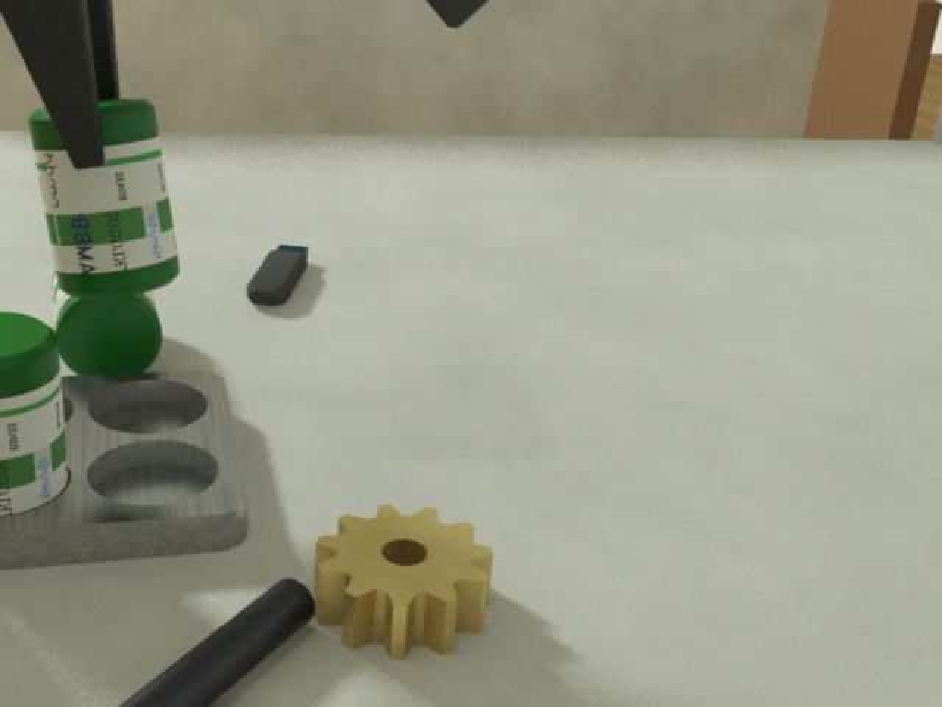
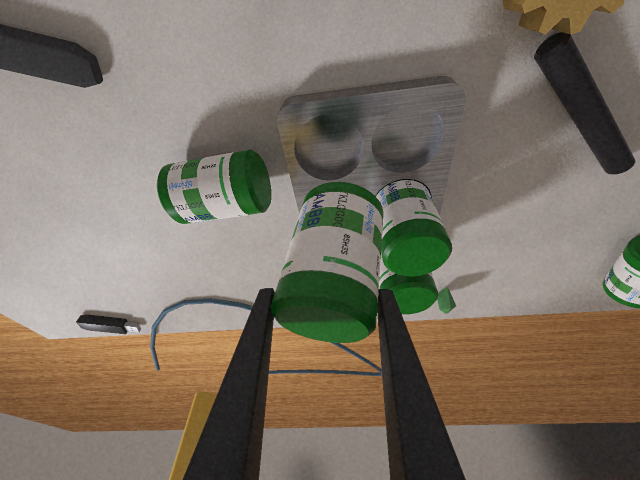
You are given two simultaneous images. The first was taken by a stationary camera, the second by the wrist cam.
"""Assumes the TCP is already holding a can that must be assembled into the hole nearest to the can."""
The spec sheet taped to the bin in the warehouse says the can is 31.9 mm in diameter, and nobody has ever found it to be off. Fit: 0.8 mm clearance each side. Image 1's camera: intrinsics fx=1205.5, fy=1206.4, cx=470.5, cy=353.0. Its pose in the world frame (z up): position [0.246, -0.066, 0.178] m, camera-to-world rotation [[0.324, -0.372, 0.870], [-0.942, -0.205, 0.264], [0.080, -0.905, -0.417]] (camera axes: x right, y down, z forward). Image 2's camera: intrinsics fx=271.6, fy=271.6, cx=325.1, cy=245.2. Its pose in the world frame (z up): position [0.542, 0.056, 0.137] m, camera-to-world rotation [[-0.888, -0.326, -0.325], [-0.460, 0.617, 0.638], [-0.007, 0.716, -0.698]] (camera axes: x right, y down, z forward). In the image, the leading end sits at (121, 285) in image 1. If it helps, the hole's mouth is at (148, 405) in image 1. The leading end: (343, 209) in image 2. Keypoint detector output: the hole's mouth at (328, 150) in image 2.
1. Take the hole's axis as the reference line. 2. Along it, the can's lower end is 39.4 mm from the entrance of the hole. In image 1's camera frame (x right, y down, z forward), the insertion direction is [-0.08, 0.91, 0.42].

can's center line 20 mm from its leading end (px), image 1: (108, 212)
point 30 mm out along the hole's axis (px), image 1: (145, 309)
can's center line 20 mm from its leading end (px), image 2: (335, 250)
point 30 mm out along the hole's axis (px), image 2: (328, 184)
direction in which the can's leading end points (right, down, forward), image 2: [0.17, -0.80, 0.58]
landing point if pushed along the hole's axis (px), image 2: (340, 160)
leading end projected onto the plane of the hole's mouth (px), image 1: (126, 414)

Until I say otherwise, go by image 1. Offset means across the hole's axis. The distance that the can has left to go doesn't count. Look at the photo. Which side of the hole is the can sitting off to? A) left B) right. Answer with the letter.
A

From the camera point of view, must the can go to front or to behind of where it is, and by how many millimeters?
To behind, 5.0 mm

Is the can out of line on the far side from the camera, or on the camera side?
On the camera side, 5.0 mm.

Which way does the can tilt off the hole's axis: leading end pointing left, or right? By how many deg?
7 degrees right

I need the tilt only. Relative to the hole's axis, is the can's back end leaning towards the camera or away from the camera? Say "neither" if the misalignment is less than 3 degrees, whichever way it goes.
away

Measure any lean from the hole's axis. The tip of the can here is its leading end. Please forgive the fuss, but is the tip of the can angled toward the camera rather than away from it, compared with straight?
Yes

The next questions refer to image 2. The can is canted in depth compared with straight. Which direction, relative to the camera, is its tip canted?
Toward the camera

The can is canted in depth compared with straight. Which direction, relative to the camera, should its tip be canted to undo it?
Away from the camera
